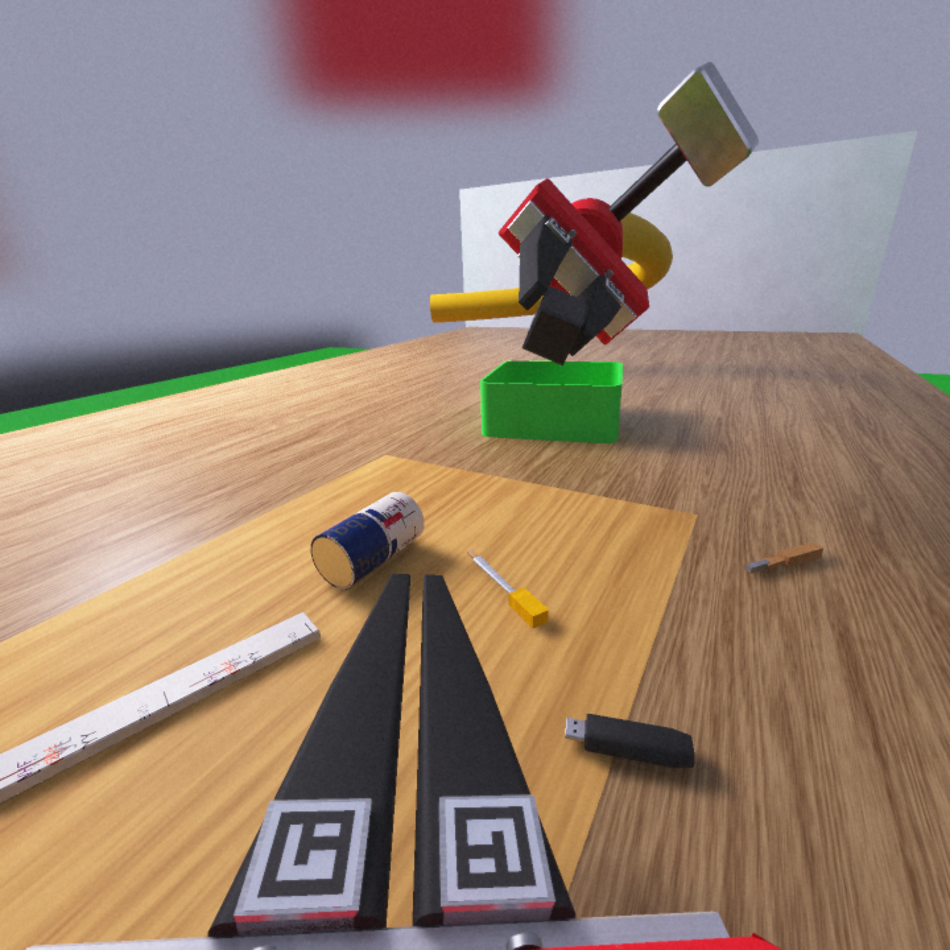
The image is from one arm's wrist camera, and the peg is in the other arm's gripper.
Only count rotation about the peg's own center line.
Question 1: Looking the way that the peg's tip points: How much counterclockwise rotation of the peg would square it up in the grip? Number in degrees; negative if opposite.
21.4

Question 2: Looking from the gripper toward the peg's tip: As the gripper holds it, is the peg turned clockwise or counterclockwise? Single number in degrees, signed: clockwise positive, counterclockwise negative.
21.4

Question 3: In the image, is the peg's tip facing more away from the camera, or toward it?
toward

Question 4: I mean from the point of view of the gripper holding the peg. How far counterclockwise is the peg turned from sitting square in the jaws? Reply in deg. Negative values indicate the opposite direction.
-21.4
